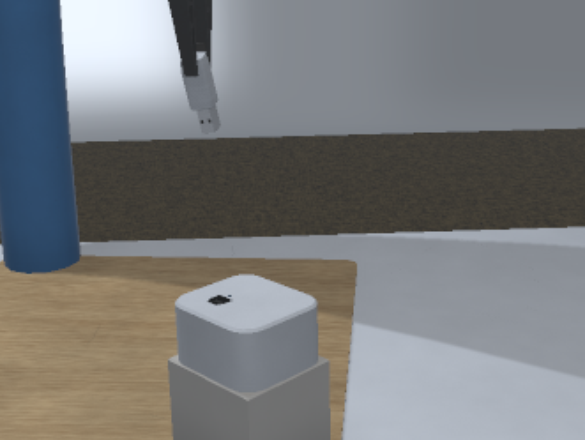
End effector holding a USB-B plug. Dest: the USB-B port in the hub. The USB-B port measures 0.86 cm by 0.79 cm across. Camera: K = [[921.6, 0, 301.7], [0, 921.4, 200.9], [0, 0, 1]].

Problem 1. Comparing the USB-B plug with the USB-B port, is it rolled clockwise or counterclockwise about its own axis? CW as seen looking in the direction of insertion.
Counterclockwise
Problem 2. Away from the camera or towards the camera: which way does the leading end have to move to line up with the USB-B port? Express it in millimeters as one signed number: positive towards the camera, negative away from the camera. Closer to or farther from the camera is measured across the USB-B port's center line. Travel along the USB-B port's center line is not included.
0
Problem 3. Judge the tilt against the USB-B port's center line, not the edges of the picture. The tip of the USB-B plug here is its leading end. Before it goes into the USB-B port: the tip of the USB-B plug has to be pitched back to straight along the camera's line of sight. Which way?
Toward the lens
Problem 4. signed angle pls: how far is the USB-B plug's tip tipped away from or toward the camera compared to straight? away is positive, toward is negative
+9°
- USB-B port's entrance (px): [218, 300]
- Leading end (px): [210, 129]
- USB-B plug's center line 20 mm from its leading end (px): [200, 88]
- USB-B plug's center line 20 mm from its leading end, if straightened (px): [208, 85]
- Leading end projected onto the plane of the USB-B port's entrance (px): [218, 300]
